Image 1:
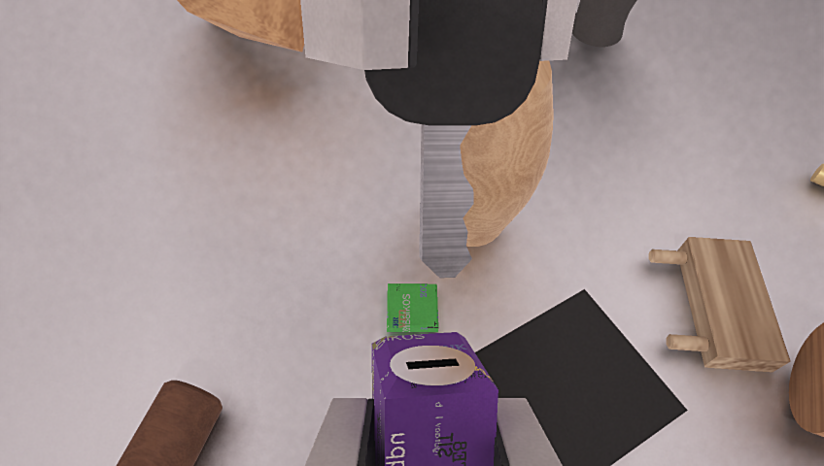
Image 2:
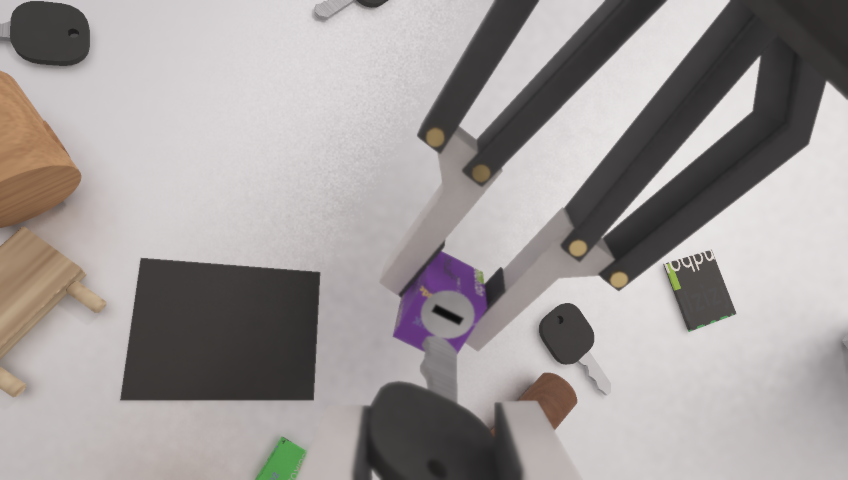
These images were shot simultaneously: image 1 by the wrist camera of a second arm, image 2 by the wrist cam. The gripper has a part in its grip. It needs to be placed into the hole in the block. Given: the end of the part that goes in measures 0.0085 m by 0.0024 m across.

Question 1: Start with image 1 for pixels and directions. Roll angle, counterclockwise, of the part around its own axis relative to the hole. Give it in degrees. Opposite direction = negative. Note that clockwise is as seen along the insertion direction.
0
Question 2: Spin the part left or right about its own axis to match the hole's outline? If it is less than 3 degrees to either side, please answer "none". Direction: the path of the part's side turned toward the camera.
none
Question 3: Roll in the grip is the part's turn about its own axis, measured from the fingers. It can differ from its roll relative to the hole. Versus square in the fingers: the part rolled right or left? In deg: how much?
28 degrees left
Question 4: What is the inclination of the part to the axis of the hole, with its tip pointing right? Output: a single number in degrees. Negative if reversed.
0
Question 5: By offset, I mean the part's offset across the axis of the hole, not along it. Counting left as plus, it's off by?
-1.9 mm
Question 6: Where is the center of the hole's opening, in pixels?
[432, 364]
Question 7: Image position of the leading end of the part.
[445, 275]
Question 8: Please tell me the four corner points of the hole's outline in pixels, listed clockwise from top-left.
[405, 362], [455, 358], [459, 365], [408, 369]
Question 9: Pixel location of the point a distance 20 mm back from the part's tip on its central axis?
[449, 153]
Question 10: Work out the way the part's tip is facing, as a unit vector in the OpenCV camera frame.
[-0.01, 0.97, 0.25]
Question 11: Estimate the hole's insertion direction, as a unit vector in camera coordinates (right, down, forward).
[-0.01, 0.97, 0.23]
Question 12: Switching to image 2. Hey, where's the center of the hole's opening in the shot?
[447, 314]
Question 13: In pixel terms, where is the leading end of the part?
[439, 341]
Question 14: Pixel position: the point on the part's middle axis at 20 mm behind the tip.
[436, 389]
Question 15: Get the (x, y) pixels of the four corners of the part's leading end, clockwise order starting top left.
[436, 335], [446, 340], [441, 347], [432, 343]
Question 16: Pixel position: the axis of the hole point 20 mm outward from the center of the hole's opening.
[446, 353]
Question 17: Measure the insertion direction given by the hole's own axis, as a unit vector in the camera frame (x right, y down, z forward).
[0.06, -0.34, 0.94]
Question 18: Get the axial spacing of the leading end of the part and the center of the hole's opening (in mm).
15.7
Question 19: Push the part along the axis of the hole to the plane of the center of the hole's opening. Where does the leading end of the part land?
[441, 312]
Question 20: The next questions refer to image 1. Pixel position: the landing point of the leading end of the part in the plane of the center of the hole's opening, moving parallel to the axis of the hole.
[443, 362]
